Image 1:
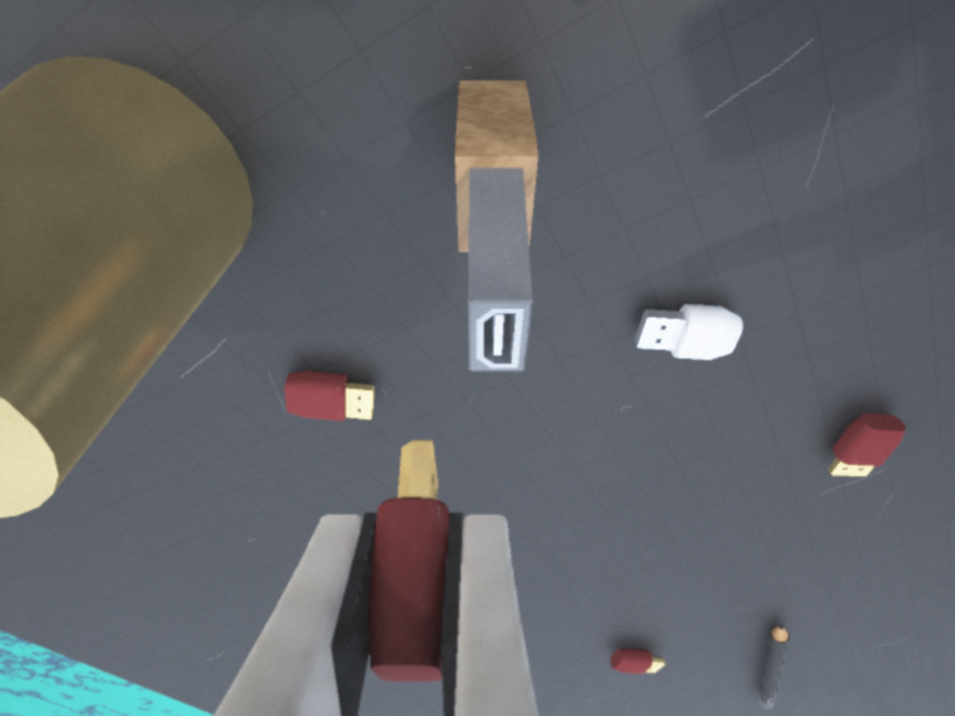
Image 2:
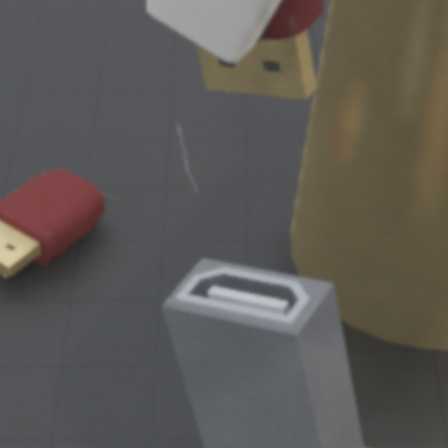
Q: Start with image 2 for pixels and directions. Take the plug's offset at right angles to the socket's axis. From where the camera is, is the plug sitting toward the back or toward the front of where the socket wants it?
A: back

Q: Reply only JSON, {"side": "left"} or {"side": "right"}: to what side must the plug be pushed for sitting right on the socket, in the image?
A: {"side": "left"}

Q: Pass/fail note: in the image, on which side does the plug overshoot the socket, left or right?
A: Right

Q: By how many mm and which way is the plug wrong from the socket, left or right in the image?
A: 8 mm right
